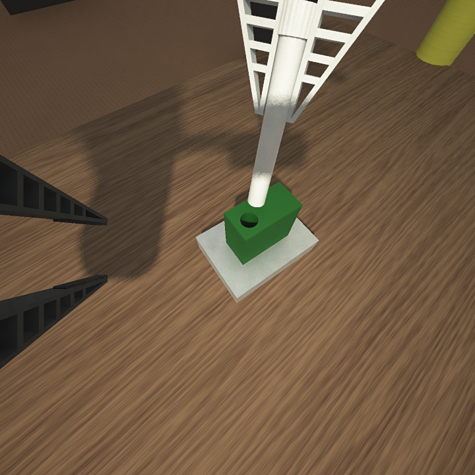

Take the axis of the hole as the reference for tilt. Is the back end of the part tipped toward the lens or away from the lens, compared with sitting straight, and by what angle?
Away from the lens, 20°

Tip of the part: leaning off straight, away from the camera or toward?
Toward

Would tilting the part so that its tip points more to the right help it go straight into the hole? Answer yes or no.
yes

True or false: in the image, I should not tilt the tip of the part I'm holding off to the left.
True

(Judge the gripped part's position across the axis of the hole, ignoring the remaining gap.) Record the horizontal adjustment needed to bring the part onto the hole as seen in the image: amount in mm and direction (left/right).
2.9 mm left

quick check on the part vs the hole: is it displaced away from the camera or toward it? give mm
away from the camera, 8.7 mm

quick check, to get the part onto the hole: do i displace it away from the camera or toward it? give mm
toward the camera, 8.7 mm

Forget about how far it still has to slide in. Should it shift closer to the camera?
Yes
